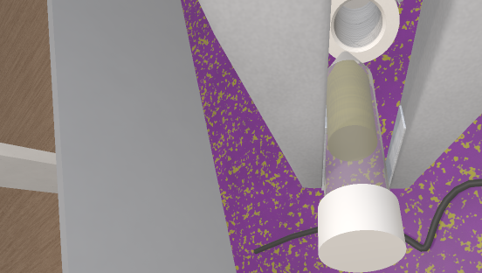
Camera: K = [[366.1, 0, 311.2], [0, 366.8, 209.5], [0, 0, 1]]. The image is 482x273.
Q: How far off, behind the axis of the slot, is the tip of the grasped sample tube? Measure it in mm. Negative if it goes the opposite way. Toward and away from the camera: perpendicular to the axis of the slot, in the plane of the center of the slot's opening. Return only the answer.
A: +2
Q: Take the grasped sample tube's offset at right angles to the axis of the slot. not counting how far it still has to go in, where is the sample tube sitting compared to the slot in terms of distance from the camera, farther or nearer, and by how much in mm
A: farther, 2 mm
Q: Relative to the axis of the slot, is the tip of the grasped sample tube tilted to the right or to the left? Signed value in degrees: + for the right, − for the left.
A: -2
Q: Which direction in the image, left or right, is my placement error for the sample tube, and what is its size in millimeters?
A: Left, 6 mm
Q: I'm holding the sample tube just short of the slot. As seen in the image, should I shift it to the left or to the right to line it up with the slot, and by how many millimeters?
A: To the right, 6 mm
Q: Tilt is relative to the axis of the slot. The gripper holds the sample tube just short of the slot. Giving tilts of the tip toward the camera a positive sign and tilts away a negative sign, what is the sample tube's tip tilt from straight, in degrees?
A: +2°
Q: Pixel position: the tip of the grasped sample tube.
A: (345, 56)
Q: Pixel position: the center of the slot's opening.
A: (358, 26)
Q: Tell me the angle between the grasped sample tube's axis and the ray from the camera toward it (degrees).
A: 32°
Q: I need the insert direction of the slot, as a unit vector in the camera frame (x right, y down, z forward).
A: [0.04, -0.79, 0.61]
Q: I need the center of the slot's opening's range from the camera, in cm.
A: 17.8 cm
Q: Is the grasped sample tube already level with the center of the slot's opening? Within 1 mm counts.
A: no
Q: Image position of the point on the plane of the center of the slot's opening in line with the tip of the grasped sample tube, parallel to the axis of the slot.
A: (344, 32)
